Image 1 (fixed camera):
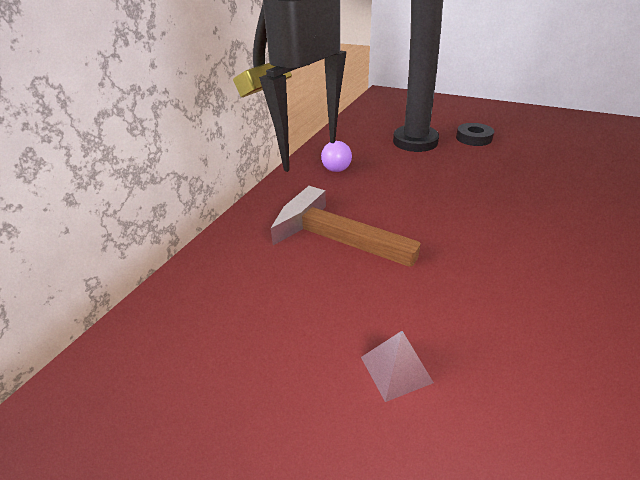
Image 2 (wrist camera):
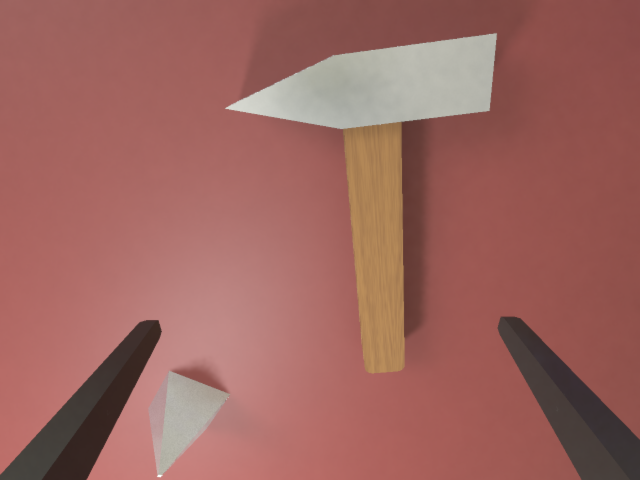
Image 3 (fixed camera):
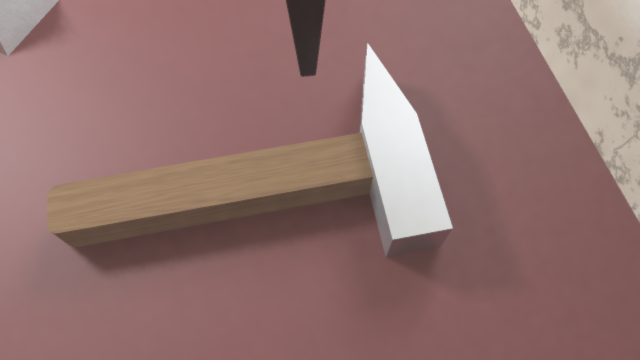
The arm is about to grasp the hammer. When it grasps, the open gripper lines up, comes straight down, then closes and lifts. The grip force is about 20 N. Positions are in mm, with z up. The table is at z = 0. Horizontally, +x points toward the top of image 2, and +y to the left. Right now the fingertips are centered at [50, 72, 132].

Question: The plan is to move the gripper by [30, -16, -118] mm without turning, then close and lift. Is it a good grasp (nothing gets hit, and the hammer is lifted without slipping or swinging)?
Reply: Yes.
